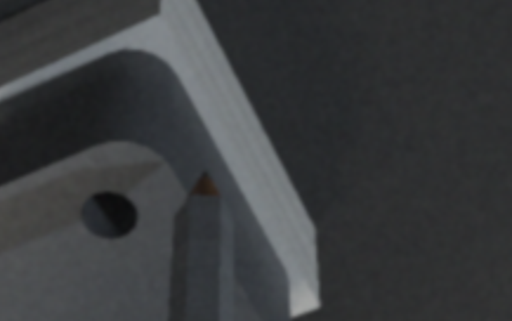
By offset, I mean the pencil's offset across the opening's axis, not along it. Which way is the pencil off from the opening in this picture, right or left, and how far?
Right, 13.6 mm
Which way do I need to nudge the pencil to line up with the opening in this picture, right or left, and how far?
Left, 13.6 mm
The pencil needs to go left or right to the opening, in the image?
Left
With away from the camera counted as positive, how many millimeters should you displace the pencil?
13.8 mm
